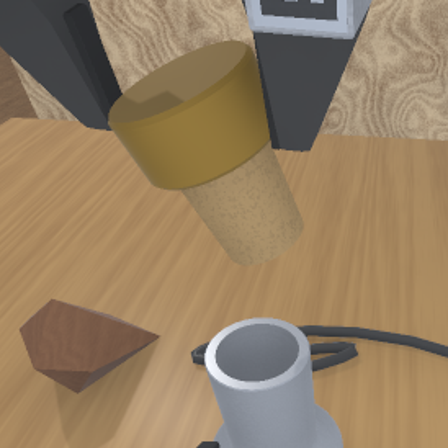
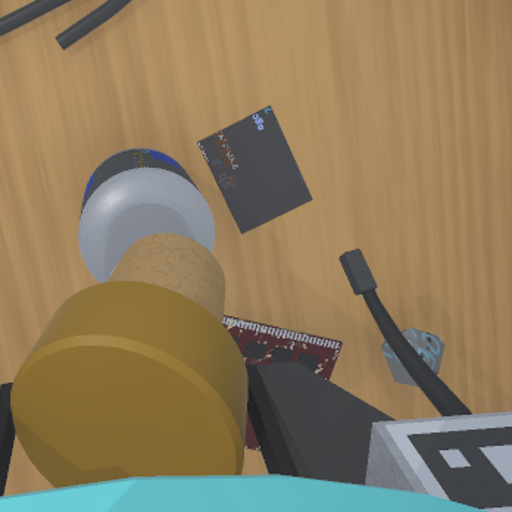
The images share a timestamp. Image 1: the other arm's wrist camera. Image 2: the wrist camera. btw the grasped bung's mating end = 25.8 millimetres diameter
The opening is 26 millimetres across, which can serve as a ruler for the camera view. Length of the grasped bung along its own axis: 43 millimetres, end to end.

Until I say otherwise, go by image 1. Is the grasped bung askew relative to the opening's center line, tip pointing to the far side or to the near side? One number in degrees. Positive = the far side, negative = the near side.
0
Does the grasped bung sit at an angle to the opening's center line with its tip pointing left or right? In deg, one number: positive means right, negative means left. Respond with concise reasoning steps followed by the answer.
Tip at [265, 237]
30 mm back along its center line: [208, 136]
If it were straight, that would be at [249, 126]
The difference has a component of 41.8 px left
At about 4.2 px/mm, that's 41.8 / 4.2 = 10.0 mm
Its rear end leans asin(10.0 / 30) = 19° that way, so its tip points right
Answer: +19
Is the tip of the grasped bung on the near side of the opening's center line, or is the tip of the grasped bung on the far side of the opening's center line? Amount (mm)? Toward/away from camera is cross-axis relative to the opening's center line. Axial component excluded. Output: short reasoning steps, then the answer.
Image 1: tip at [265, 237], opening at [257, 351]
Image 2: tip at [170, 281], opening at [161, 300]
Let g be the gap along the axis, d the offset away from image 1's camera, and s the offset to the right in image 1
s ≈ 8.2 mm
In image 1 it looks 32.2 mm out along the axis: 0.73 g + 0.69 d - 0.03 s = 32.2
In image 2 it looks -3.7 mm out along the axis: 0.45 g - 0.86 d - 0.25 s = -3.7
Solving: g = 28.5 mm, d = 16.8 mm
Answer: 16.8 mm to the far side
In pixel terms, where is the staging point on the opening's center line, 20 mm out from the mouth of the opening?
[247, 300]
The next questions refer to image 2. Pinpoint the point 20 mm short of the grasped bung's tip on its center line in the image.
[151, 340]
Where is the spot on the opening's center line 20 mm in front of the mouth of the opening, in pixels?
[169, 338]
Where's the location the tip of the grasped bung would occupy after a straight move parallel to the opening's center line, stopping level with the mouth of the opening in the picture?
[158, 237]
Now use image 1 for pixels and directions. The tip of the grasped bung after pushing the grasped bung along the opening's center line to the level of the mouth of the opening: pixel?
[276, 313]
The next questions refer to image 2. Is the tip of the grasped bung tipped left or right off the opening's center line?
Right
